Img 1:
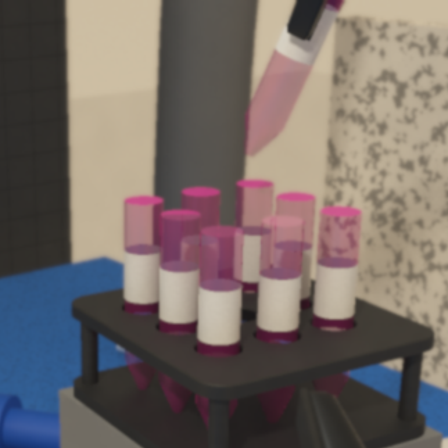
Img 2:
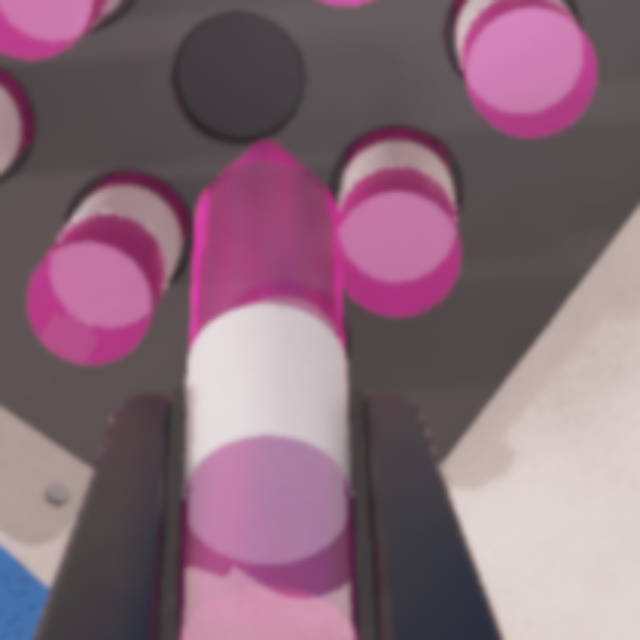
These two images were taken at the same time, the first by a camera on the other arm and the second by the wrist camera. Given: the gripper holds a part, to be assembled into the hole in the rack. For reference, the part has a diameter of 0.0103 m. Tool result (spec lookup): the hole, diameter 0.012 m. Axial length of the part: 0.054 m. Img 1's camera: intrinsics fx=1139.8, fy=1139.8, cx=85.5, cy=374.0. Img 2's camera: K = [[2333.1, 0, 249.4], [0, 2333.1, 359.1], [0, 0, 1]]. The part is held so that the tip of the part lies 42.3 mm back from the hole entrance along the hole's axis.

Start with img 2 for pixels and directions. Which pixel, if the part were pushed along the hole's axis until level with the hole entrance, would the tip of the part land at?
(290, 83)
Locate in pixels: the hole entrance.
(238, 79)
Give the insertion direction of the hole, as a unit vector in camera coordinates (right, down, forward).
[0.06, -0.24, 0.97]
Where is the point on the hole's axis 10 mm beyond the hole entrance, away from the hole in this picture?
(231, 93)
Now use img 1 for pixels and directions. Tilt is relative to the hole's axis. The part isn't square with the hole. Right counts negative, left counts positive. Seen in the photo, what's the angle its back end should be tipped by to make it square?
22°
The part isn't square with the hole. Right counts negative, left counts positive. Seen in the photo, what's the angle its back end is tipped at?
-22°
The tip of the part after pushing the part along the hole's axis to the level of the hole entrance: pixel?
(243, 309)
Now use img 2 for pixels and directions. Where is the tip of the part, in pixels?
(266, 155)
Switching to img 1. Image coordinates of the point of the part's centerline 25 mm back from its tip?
(290, 64)
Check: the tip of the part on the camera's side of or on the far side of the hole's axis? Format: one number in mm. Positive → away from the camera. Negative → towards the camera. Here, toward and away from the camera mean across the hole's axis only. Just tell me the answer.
4
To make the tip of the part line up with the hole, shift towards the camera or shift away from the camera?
towards
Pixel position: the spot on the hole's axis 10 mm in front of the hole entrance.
(237, 279)
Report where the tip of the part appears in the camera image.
(249, 154)
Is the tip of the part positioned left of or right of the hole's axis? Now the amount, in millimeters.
right, 2 mm
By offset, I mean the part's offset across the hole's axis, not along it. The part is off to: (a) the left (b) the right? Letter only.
b
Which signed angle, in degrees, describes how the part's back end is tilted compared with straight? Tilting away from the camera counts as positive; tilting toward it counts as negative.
-5°
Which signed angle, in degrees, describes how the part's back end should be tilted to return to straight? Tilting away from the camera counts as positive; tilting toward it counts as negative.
+5°
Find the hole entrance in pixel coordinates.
(235, 314)
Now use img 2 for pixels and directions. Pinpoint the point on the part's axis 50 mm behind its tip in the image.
(267, 601)
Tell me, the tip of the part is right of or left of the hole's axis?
right
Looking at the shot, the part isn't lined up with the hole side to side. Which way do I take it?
Left
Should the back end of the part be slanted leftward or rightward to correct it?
It should be slanted leftward.
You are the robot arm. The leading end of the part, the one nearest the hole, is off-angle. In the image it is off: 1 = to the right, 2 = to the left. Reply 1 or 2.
2
